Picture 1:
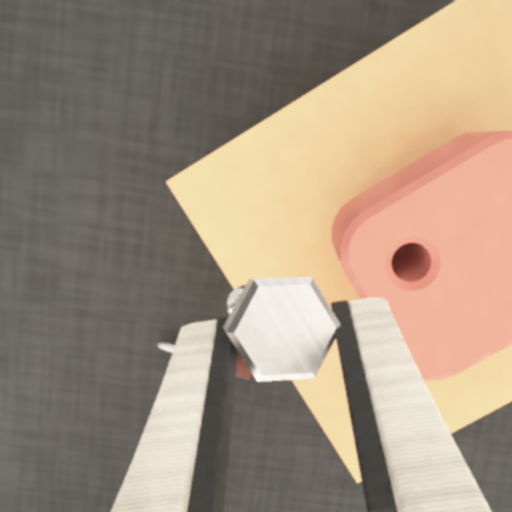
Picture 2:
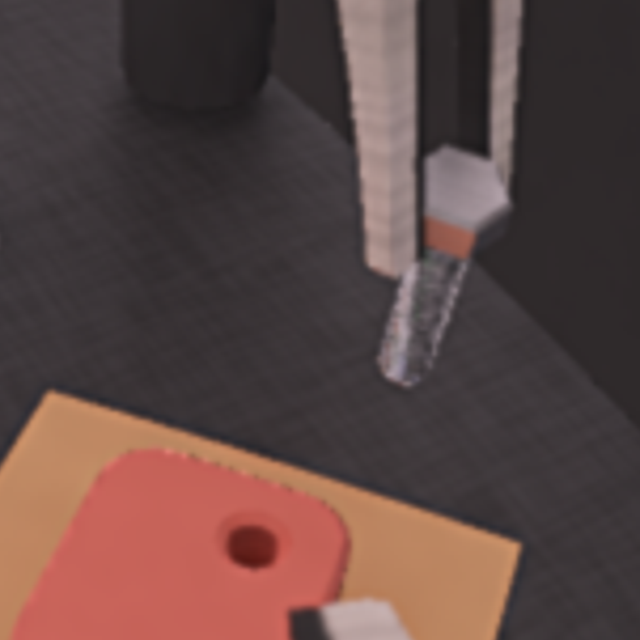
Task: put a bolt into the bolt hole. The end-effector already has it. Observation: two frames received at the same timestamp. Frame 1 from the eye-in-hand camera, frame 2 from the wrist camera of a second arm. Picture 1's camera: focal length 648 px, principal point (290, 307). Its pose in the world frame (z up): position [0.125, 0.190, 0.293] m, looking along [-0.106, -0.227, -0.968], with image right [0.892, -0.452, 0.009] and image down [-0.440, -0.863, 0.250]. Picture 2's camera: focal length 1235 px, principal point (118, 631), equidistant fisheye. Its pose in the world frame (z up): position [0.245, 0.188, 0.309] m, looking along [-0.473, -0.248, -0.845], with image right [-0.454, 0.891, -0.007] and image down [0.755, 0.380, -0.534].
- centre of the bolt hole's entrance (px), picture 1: (412, 263)
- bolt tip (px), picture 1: (247, 304)
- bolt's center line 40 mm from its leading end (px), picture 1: (280, 326)
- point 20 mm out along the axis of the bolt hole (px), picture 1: (434, 284)
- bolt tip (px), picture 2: (403, 363)
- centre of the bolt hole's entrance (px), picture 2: (253, 540)
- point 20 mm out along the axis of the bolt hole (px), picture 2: (264, 454)
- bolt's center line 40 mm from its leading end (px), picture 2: (454, 206)
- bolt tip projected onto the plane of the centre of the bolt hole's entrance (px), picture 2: (389, 423)
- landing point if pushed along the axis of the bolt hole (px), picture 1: (251, 288)

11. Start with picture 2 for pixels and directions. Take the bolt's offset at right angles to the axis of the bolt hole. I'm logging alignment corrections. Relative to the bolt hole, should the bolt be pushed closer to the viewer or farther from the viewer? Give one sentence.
It should be pushed closer to the viewer.

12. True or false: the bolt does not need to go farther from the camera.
True

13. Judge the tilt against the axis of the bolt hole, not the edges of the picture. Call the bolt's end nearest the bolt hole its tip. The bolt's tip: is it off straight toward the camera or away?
Away, by 14°.

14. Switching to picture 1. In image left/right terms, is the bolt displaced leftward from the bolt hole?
Yes

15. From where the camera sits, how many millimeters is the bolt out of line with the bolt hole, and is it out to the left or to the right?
33.8 mm, to the left

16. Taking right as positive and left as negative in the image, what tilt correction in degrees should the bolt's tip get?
9°

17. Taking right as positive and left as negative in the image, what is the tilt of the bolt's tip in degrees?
-9°
